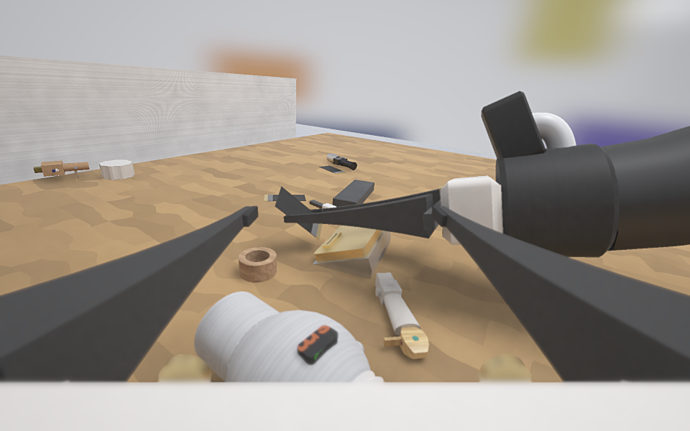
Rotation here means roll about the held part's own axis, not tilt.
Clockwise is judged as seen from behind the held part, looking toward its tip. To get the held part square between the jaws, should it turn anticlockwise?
yes
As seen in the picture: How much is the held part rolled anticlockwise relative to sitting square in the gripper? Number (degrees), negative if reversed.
-11
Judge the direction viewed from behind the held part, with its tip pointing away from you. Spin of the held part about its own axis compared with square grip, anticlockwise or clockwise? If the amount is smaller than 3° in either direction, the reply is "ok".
clockwise
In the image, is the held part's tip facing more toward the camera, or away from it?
away
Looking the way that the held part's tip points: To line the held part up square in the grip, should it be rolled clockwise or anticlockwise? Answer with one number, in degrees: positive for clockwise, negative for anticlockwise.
-11
